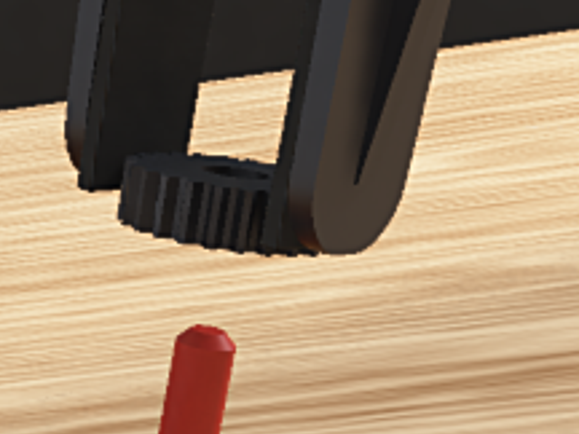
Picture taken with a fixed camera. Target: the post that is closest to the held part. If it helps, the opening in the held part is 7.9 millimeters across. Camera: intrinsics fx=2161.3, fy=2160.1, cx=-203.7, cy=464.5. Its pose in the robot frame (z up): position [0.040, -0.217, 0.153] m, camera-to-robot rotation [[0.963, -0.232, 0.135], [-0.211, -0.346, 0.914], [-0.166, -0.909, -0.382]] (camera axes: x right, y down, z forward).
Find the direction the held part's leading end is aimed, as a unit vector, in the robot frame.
[-0.28, -0.03, -0.96]
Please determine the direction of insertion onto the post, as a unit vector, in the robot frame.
[-0.28, 0.00, -0.96]
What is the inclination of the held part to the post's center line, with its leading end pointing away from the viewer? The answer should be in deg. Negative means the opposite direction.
-2
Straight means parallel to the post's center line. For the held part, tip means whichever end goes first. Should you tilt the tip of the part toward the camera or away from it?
away
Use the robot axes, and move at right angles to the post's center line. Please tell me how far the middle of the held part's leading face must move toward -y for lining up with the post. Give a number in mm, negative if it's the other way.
-1.5
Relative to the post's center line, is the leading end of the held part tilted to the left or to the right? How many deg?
right, 1 deg
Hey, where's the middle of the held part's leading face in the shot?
(226, 232)
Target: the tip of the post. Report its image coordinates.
(208, 329)
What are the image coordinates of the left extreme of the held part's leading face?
(127, 218)
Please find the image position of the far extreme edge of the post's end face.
(209, 325)
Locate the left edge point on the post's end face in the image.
(191, 326)
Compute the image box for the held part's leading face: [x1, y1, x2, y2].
[127, 211, 325, 254]
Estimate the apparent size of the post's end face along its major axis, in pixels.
35 px
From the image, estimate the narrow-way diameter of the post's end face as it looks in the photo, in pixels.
8 px
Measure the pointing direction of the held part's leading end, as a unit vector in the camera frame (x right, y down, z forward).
[-0.10, 0.95, 0.30]
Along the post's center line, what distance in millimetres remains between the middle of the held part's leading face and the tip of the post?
12.2 mm
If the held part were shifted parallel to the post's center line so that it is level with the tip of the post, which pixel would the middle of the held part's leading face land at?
(207, 333)
